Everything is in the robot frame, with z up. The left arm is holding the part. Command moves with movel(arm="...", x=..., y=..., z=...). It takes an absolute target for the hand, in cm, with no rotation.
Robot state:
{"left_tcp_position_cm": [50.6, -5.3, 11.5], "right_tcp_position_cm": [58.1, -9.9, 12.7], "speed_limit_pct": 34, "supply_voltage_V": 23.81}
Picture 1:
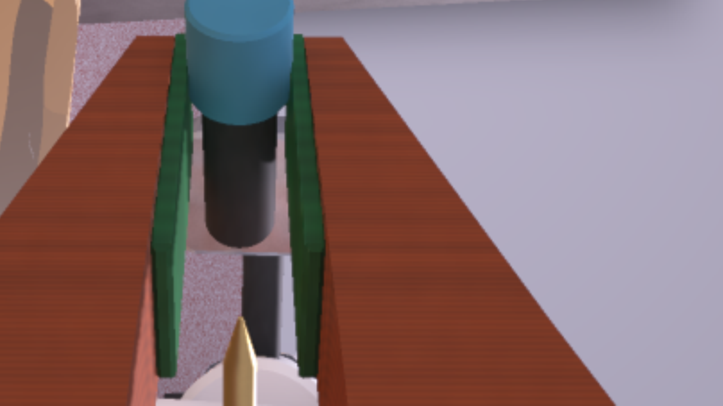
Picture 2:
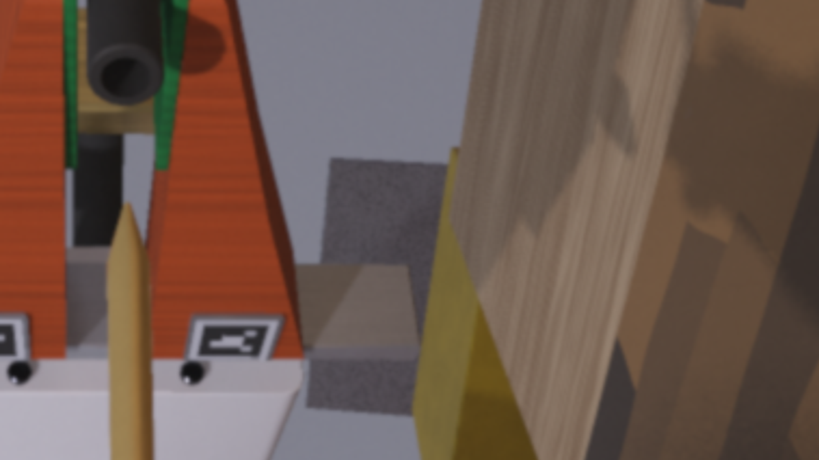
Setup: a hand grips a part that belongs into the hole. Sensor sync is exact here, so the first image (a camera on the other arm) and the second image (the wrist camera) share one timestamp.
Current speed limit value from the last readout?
34%

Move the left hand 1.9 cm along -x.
movel(arm="left", x=48.7, y=-5.3, z=11.5)
